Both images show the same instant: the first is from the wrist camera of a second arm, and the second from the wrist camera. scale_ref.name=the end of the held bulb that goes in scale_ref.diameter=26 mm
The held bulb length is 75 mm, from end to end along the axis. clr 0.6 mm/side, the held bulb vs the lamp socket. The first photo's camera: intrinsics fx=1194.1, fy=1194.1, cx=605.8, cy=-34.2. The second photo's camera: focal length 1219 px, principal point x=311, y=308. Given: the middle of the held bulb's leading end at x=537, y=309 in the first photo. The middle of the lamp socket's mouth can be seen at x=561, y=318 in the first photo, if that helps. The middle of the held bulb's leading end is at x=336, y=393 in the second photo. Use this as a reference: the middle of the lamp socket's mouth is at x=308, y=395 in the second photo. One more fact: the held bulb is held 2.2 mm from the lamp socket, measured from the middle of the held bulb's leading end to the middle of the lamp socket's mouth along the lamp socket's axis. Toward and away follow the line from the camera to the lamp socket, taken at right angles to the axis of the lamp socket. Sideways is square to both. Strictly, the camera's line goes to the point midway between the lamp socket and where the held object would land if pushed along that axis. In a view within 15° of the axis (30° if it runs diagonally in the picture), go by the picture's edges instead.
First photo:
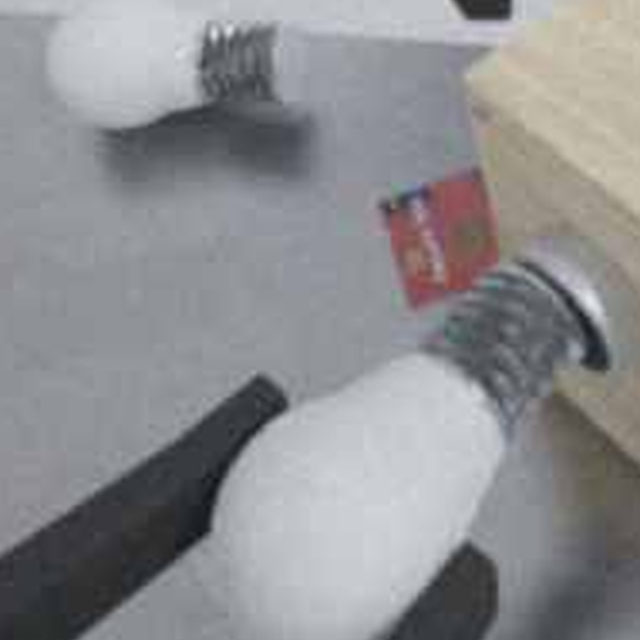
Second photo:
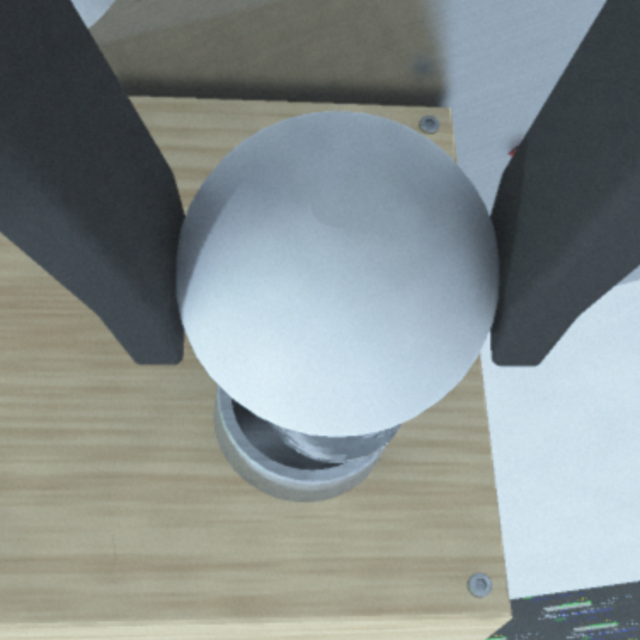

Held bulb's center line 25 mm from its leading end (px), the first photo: x=453, y=402
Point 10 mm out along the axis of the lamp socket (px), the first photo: x=524, y=352
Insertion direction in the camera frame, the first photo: [0.70, -0.52, 0.49]
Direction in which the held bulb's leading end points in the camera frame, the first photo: [0.59, -0.51, 0.63]
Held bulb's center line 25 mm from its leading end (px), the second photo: x=336, y=345
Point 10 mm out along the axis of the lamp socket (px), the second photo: x=316, y=373
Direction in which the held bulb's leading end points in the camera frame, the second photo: [0.02, 0.36, 0.93]
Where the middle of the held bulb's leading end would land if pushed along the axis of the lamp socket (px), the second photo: x=334, y=398
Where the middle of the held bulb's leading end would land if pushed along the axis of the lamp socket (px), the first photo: x=545, y=302

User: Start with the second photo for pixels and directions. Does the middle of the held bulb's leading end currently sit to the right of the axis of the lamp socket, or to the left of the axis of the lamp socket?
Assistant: Right

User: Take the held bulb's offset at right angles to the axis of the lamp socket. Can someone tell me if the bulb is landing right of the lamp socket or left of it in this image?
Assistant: It's landing right of it.

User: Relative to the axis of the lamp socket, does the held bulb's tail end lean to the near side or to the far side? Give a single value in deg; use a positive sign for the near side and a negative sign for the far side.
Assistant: 8

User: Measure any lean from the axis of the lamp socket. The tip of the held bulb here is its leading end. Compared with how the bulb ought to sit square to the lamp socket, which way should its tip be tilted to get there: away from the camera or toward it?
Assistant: Toward it

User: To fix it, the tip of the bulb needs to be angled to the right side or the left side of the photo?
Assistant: It needs to be angled to the left side.

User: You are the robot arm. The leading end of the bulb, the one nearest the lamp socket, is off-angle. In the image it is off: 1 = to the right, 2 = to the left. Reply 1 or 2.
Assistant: 1

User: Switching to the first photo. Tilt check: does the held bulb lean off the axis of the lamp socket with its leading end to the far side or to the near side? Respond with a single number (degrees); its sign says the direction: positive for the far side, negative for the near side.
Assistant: 8

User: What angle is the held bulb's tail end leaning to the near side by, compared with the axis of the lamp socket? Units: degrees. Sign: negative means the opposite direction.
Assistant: 8
